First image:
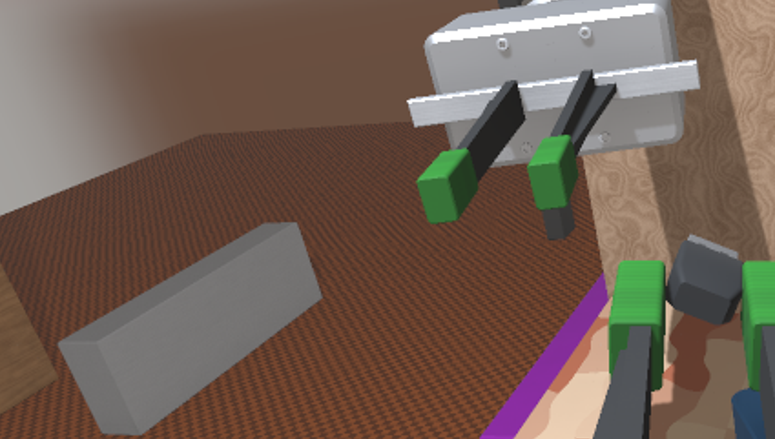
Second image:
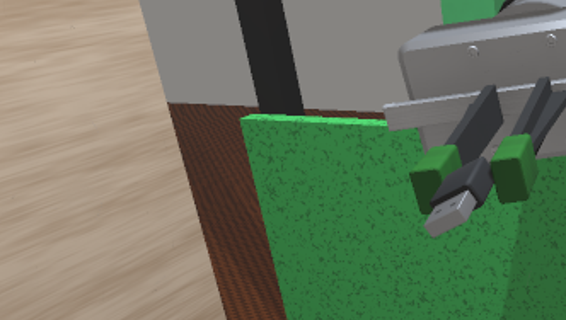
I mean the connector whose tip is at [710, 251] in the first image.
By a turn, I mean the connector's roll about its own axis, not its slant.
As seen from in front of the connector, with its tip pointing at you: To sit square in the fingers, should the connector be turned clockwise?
yes
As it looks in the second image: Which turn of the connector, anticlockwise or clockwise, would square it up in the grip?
clockwise
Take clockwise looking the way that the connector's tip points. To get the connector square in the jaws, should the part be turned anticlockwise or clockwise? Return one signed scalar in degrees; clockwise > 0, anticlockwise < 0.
-20.8
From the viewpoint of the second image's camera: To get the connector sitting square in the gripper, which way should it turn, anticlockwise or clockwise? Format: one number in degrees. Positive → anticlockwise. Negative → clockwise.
-20.8
